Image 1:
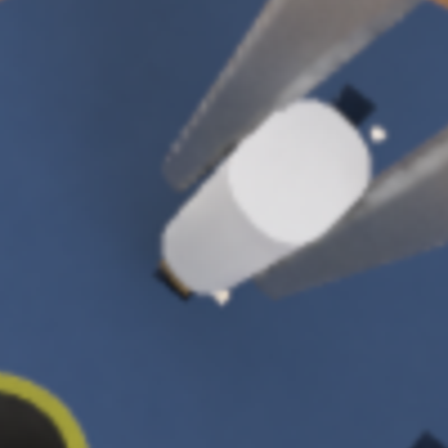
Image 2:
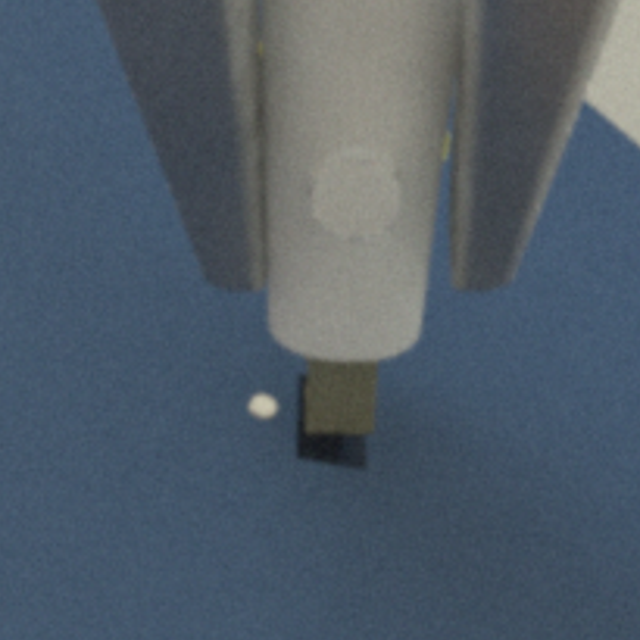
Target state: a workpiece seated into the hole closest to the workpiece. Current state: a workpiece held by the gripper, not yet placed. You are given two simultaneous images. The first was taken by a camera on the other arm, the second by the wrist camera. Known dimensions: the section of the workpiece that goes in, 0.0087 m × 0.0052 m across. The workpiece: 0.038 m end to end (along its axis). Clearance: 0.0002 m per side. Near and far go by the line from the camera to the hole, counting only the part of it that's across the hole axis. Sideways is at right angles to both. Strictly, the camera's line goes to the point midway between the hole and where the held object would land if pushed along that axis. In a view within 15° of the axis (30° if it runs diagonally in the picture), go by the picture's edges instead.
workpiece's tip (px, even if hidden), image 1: (192, 259)
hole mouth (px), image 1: (188, 268)
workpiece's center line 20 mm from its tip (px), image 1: (246, 215)
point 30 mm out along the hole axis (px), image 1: (260, 138)
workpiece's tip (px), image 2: (339, 400)
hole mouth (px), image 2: (331, 420)
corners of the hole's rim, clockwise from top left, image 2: (298, 372), (365, 384), (366, 470), (296, 458)
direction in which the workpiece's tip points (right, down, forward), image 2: [-0.05, 0.87, 0.50]
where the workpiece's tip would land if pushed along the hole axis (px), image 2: (332, 419)
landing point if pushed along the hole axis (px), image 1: (187, 268)
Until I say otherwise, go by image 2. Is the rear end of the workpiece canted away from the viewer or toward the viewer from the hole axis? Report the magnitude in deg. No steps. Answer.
away, 8°
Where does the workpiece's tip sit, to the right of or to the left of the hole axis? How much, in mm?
0.0 mm
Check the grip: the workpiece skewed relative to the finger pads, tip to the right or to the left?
left
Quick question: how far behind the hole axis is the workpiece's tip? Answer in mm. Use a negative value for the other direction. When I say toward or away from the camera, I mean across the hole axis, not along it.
+0.1
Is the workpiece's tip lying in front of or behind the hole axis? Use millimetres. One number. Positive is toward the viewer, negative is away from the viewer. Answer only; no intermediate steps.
-0.1
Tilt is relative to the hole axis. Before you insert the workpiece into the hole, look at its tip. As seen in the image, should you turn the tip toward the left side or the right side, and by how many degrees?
The left side, 14 degrees
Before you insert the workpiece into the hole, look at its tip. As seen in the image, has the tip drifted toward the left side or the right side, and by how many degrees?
The right side, 14 degrees
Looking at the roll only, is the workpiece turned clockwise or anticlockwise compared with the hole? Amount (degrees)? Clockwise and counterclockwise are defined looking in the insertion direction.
clockwise, 2°
